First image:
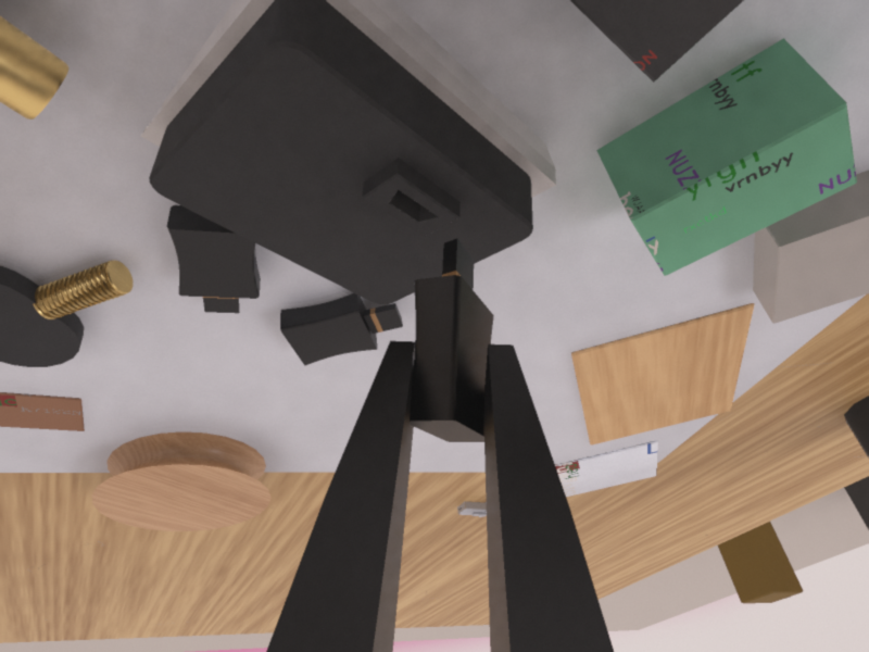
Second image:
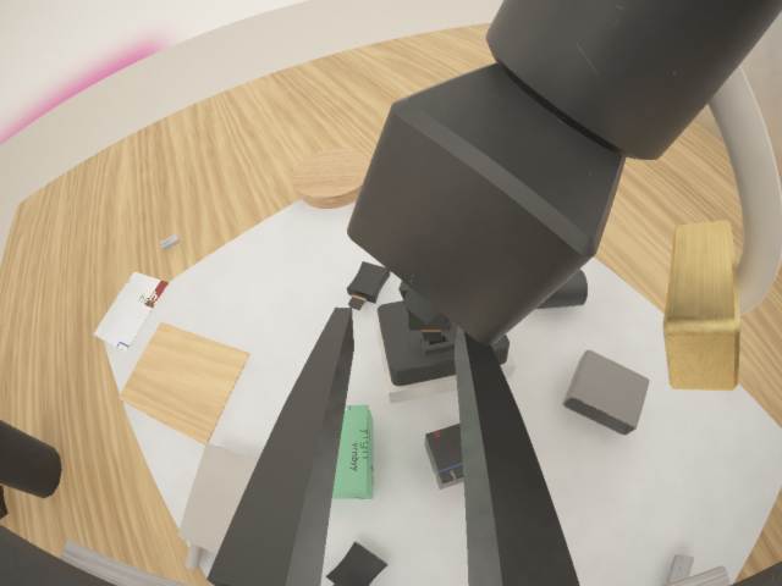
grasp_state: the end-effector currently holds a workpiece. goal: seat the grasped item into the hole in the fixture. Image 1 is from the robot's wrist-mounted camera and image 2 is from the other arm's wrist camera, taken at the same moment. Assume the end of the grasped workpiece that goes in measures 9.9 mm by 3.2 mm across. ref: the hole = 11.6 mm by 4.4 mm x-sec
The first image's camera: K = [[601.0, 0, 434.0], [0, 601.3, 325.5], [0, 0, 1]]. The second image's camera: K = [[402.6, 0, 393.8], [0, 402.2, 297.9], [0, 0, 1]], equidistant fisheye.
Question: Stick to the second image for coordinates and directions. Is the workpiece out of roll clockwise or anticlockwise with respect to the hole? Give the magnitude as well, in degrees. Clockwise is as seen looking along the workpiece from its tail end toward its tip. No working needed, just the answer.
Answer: Clockwise, 23°
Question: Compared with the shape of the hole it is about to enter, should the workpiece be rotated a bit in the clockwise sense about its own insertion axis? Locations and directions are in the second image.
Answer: No
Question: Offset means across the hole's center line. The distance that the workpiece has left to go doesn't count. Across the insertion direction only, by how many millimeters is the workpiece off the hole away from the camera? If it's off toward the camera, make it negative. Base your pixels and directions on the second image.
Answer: -10.4 mm
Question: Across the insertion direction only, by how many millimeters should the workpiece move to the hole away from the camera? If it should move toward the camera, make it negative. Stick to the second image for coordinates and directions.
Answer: +10.4 mm
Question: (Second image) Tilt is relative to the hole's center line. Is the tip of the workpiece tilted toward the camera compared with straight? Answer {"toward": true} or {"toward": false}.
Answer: {"toward": true}
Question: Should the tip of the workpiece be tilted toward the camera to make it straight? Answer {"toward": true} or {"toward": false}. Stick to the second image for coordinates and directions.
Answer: {"toward": false}
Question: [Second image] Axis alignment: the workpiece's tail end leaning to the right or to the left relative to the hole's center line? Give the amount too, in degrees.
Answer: Left, 7°
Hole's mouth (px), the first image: [411, 208]
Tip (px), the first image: [458, 250]
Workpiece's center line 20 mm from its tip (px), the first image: [454, 348]
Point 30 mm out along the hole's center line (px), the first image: [401, 337]
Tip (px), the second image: [433, 339]
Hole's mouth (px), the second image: [438, 340]
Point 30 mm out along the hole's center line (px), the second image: [436, 300]
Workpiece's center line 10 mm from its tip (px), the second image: [430, 324]
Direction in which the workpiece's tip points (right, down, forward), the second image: [0.21, 0.78, 0.59]
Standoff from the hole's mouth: 12.5 mm
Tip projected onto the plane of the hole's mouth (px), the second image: [434, 354]
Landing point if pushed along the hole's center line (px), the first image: [460, 199]
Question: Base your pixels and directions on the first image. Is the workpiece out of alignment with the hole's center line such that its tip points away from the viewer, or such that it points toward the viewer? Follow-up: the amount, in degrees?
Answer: Toward, 8°
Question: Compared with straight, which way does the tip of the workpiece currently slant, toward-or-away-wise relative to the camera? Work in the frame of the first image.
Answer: Toward the camera
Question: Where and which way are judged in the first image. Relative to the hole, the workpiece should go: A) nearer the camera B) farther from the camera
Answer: B
